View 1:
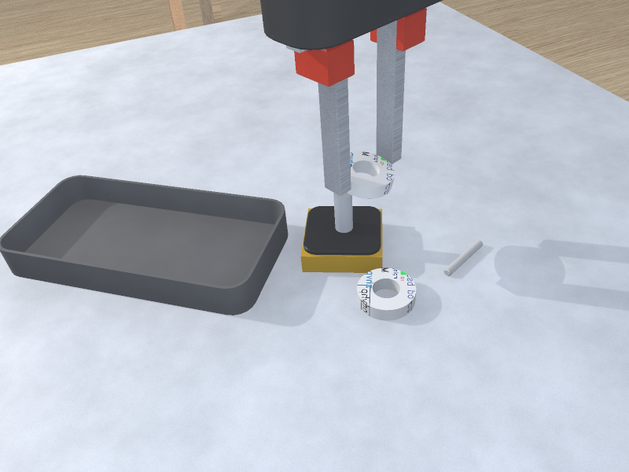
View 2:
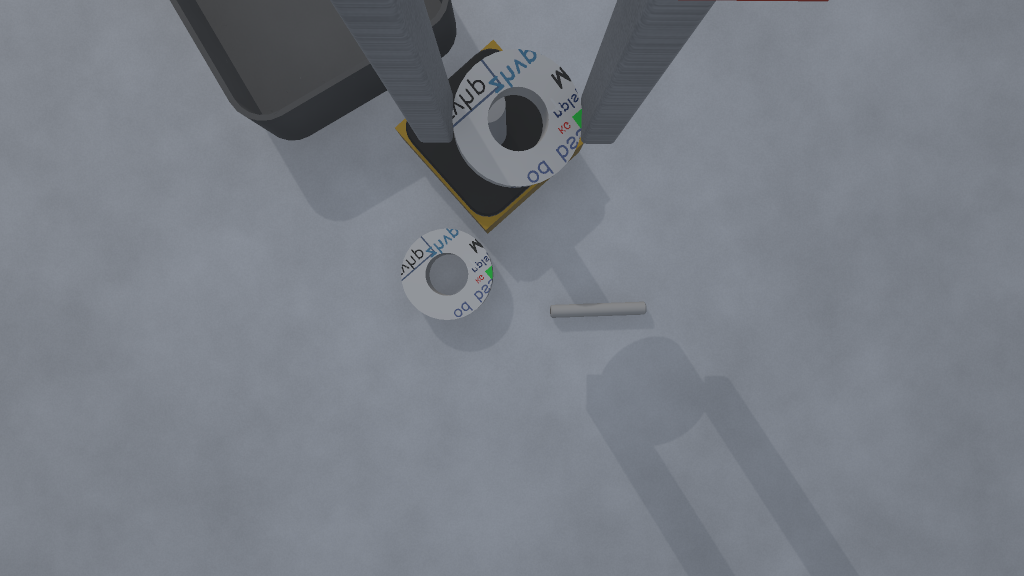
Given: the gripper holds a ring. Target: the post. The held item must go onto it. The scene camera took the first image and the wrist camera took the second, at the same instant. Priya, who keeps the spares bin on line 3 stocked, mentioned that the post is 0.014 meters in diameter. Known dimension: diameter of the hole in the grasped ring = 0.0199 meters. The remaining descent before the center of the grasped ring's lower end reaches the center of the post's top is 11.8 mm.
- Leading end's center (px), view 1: [363, 180]
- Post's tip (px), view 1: [342, 193]
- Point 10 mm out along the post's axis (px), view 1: [342, 182]
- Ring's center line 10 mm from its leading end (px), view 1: [366, 169]
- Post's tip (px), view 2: [486, 104]
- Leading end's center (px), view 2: [514, 125]
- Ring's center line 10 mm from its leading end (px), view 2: [518, 119]
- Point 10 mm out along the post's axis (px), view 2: [485, 92]
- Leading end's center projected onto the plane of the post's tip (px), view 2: [514, 136]
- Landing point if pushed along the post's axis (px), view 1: [363, 193]
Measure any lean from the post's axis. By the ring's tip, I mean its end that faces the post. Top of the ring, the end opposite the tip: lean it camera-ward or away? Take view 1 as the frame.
Away
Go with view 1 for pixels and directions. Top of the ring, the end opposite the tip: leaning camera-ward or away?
Camera-ward
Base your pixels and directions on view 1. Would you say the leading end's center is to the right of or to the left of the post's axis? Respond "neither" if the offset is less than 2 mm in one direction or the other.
Right
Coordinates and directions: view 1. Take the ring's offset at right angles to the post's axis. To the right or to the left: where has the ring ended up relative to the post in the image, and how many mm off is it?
To the right, 15.7 mm
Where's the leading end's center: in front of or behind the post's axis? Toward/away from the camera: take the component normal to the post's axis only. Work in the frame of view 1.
In front
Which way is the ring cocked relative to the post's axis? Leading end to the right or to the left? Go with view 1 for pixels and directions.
Left
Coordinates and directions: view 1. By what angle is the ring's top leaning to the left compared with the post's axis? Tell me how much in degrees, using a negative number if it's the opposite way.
-11
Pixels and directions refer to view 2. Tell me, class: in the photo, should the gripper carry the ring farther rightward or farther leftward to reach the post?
It should carry it farther leftward.
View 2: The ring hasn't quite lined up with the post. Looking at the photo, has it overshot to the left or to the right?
It has overshot to the right.
